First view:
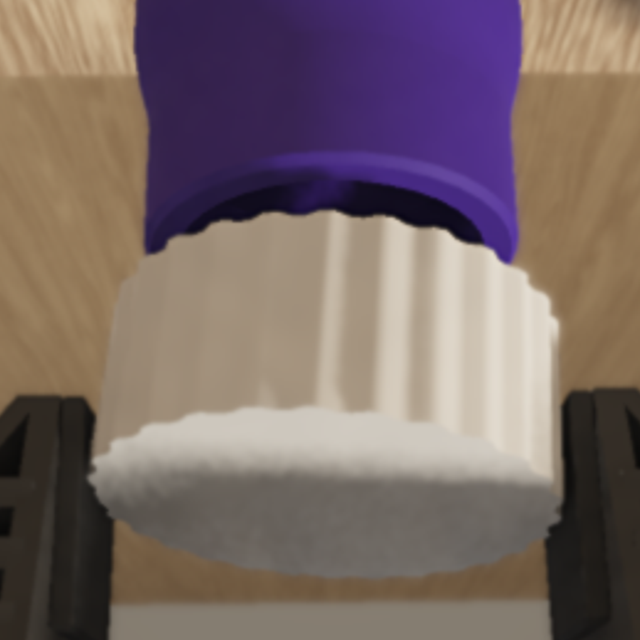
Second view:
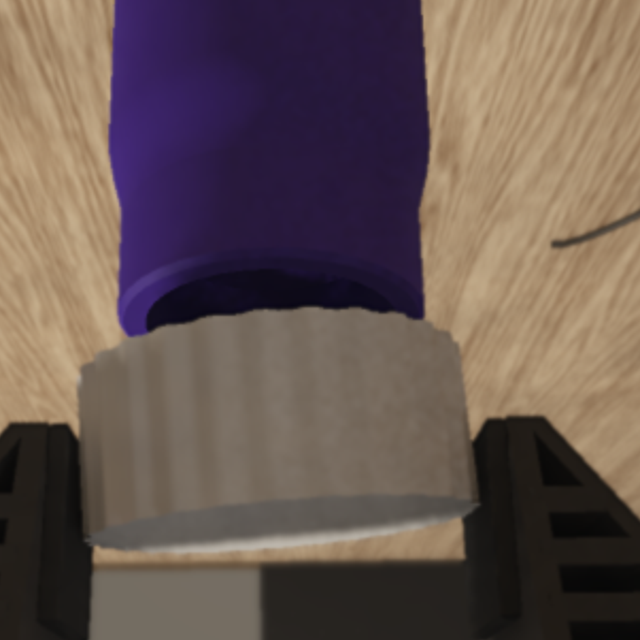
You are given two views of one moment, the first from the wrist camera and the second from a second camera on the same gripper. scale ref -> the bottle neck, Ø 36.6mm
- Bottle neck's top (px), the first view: (331, 260)
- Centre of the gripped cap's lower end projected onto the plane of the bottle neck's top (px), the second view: (268, 316)
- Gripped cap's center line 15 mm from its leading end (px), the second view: (280, 503)
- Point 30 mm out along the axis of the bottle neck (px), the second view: (274, 577)

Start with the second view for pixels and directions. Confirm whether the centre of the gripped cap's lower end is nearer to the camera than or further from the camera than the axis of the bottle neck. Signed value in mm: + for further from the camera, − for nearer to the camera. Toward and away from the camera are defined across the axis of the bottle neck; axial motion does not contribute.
-3.2

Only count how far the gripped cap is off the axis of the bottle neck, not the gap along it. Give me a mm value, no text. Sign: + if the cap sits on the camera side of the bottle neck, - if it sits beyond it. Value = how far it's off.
3.2
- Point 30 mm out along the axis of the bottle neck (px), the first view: (335, 561)

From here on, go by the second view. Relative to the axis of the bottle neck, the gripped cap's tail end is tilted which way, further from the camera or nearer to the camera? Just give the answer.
Further
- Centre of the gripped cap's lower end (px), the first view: (335, 339)
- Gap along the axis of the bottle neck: 7.1 mm
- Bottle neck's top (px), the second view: (271, 327)
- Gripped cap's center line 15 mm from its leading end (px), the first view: (326, 480)
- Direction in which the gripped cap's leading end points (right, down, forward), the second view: [-0.09, -0.98, 0.20]

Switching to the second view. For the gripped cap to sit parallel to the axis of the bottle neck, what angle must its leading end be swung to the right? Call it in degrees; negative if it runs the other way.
4

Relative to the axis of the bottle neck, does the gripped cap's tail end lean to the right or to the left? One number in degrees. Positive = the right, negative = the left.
4
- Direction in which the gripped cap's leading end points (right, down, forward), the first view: [0.06, -0.91, 0.42]
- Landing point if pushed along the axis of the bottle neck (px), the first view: (334, 274)
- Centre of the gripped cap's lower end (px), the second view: (269, 373)

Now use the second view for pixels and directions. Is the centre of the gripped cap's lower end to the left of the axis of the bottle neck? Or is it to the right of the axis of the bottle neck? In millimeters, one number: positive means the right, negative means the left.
-0.4

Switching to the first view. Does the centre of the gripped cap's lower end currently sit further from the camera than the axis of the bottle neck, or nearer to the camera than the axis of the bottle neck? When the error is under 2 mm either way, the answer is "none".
Further

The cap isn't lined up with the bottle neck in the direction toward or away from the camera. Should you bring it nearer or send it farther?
Nearer
